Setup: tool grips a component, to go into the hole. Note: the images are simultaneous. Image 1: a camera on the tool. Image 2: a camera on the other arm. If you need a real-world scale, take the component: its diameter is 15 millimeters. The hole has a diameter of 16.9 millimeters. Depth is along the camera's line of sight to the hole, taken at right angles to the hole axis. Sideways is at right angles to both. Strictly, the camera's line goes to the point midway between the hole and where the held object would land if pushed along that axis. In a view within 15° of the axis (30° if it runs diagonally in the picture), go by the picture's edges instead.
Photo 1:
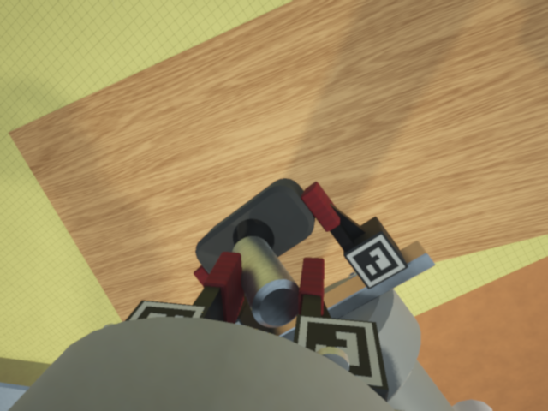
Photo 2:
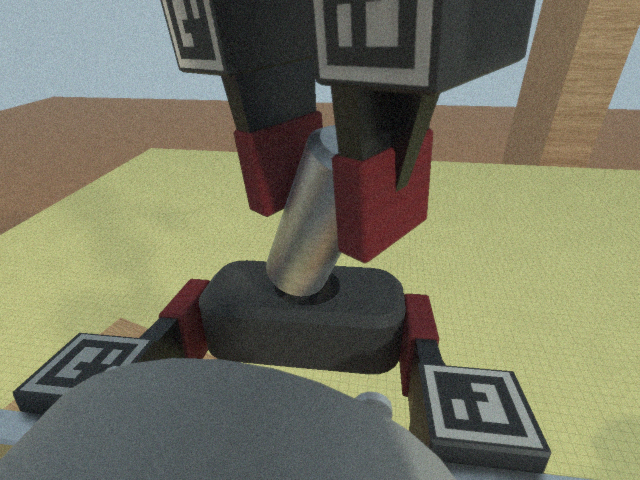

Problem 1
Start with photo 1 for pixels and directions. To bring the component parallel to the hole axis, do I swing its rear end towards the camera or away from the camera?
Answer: Away

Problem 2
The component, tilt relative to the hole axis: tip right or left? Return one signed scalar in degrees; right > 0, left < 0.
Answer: -22

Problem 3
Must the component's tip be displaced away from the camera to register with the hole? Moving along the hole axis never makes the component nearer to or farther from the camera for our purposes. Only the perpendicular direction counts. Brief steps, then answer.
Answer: Photo 1: tip at [250, 253], hole at [253, 239]
Photo 2: tip at [294, 274], hole at [307, 284]
Let g be the gap along the axis, d the offset away from photo 1's camera, and s the offset to the right in photo 1
s ≈ 1.6 mm
In photo 1 it looks 5.2 mm out along the axis: 0.43 g + 0.9 d - 0.01 s = 5.2
In photo 2 it looks 2.7 mm out along the axis: 0.82 g - 0.14 d - 0.55 s = 2.7
Solving: g = 5.0 mm, d = 3.4 mm
So: No

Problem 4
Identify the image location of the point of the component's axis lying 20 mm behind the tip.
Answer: [263, 277]

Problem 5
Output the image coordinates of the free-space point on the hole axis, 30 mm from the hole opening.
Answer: [231, 276]

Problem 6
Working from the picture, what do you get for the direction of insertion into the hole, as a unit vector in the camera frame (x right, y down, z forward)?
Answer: [0.16, -0.27, 0.95]

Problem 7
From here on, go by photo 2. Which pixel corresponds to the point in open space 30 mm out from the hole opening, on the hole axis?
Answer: [304, 170]

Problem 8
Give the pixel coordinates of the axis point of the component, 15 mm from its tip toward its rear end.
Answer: [313, 232]

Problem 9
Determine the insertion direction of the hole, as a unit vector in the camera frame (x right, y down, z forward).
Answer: [0.01, 0.88, 0.47]

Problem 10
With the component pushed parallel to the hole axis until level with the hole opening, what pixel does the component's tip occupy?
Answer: [295, 290]

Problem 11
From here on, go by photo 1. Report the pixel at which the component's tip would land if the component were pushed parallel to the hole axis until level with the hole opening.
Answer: [253, 248]

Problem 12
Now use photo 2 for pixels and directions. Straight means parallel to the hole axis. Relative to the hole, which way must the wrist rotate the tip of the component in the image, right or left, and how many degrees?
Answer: Right, 17 degrees

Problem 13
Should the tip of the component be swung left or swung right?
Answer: It should be swung right.
